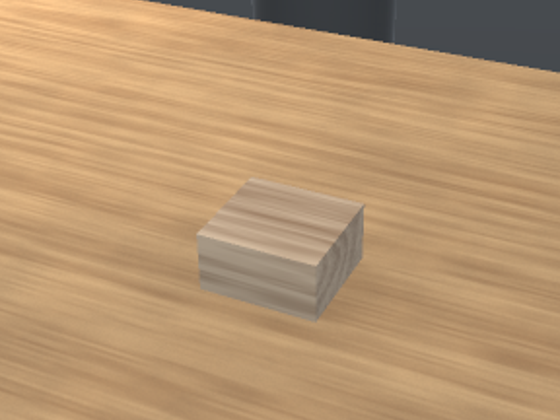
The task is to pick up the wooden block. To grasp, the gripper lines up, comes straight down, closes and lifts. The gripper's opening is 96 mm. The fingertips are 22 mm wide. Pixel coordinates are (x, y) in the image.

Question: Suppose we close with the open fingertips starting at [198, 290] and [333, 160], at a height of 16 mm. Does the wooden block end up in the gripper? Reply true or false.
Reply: true
